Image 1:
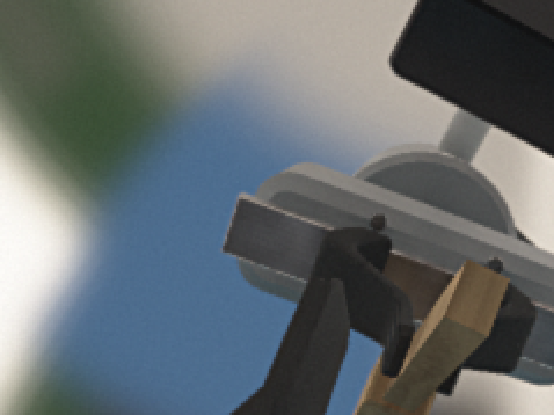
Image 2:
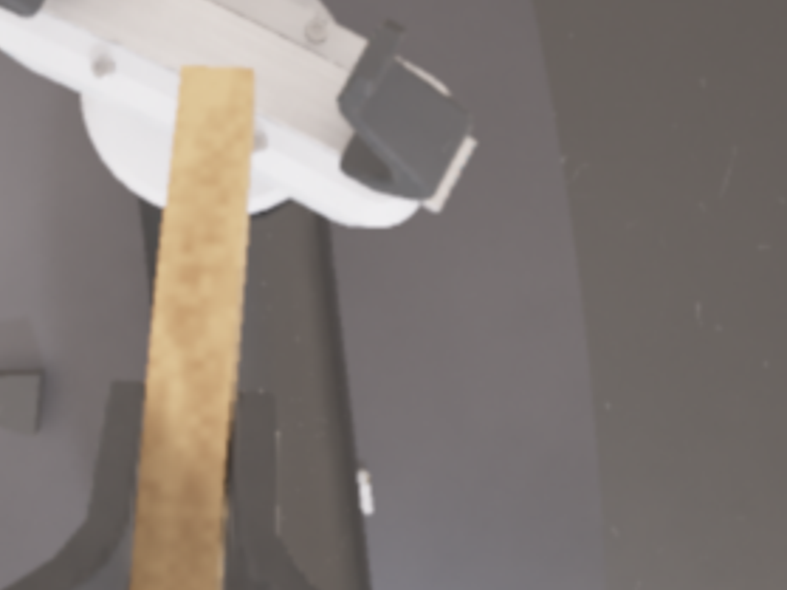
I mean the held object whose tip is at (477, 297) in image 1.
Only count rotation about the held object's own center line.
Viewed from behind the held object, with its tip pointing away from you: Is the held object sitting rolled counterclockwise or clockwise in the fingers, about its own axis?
Counterclockwise
